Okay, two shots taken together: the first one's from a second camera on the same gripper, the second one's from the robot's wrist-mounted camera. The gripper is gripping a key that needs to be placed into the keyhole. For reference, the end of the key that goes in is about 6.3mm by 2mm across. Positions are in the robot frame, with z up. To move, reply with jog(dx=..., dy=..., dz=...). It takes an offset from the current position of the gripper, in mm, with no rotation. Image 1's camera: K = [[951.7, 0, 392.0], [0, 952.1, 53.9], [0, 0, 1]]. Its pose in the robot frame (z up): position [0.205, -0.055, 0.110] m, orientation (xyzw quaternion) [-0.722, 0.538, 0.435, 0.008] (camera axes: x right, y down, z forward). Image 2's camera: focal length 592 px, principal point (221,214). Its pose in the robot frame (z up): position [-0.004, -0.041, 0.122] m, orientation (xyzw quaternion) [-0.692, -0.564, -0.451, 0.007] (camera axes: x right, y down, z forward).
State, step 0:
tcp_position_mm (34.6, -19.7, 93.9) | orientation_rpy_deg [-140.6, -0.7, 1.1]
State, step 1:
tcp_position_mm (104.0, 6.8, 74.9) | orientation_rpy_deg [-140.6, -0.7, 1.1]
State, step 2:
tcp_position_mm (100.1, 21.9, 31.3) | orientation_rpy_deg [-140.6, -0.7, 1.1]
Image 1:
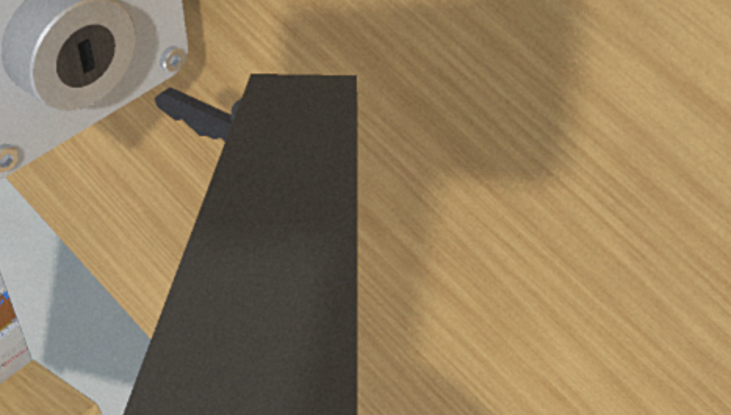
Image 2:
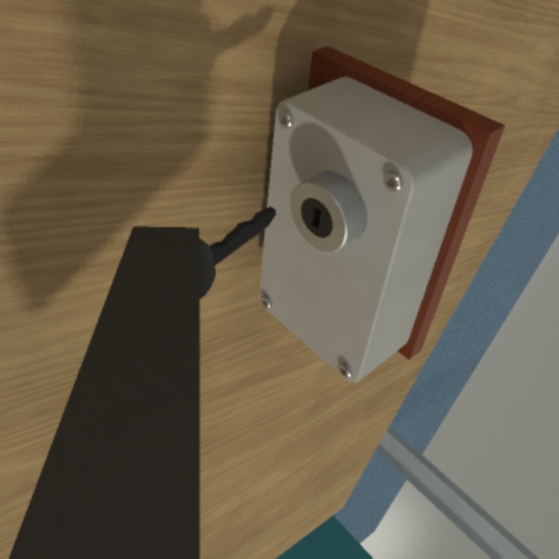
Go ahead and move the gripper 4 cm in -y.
jog(dx=0.0, dy=-40.0, dz=0.0)

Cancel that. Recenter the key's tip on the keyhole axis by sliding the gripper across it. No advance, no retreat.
jog(dx=5.9, dy=0.1, dz=4.9)

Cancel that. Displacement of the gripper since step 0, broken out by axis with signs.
(65.5, 41.6, -62.6)
